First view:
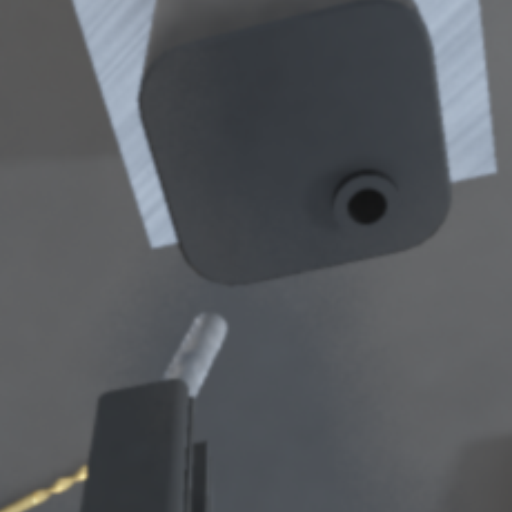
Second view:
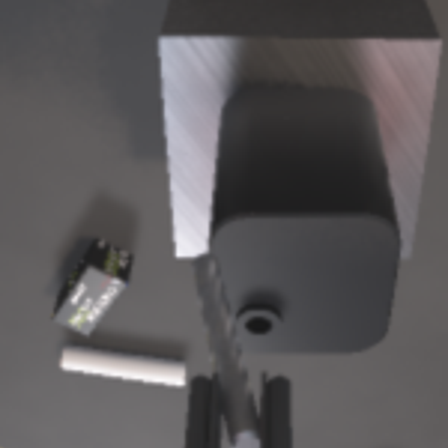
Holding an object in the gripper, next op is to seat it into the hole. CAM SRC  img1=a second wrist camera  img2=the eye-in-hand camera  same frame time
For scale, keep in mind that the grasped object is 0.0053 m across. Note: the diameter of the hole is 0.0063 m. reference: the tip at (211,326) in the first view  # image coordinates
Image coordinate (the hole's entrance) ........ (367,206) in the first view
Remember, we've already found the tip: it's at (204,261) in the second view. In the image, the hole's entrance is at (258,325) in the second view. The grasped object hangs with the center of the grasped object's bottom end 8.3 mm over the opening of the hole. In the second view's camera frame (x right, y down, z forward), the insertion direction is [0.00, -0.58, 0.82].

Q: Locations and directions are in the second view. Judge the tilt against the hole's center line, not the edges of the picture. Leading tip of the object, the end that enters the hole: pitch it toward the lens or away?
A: Toward the lens
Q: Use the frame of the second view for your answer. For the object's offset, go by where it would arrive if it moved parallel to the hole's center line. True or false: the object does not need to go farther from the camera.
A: False
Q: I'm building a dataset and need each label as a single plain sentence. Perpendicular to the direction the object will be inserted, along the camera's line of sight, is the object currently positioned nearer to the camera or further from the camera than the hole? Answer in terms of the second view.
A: It is positioned nearer to the camera.
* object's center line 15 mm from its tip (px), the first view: (190,365)
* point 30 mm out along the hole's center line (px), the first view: (389,306)
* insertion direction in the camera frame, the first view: [0.01, -0.60, 0.80]
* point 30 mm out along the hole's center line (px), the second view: (257,433)
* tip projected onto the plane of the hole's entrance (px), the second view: (207,234)
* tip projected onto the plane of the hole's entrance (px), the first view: (211,299)
